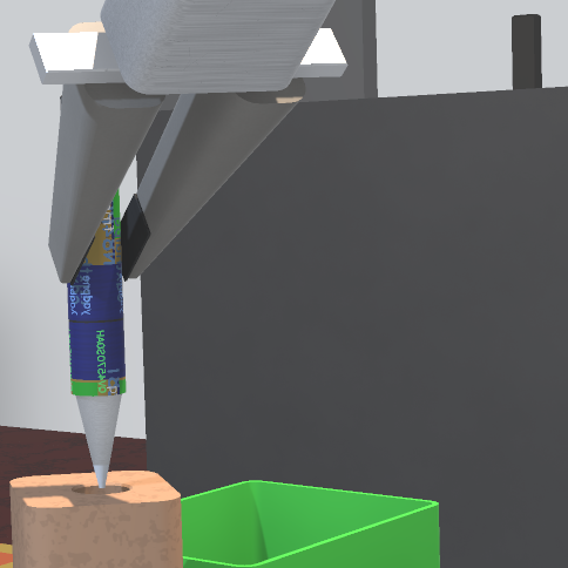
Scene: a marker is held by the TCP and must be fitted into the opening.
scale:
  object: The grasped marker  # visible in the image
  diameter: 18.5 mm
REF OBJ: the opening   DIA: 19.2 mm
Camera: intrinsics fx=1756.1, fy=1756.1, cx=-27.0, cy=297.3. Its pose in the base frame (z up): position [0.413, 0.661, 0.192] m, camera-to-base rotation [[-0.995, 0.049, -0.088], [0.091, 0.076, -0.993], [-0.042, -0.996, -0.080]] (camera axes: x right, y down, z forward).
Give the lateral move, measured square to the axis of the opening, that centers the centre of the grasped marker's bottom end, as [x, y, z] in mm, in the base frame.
[0.0, -0.1, 0.0]

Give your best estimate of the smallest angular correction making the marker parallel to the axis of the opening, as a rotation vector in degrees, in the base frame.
[0, 0, 0]

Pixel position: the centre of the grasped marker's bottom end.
[102, 487]

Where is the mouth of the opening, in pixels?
[102, 488]

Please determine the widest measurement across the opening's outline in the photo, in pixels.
57

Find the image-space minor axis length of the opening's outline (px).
11

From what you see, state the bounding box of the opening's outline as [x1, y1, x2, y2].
[73, 482, 130, 493]

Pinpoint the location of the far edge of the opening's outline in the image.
[101, 482]

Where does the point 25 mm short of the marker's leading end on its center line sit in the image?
[99, 414]

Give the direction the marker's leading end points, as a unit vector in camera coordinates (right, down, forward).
[0.04, 1.00, 0.08]

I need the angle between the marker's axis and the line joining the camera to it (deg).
79

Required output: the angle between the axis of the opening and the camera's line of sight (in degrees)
79

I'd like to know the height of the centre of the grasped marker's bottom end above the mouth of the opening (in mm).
0.2

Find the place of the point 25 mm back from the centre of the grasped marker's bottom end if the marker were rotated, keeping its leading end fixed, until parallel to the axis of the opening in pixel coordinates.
[99, 414]

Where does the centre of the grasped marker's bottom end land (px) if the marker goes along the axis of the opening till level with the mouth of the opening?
[102, 488]

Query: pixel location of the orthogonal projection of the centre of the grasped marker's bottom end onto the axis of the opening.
[102, 487]
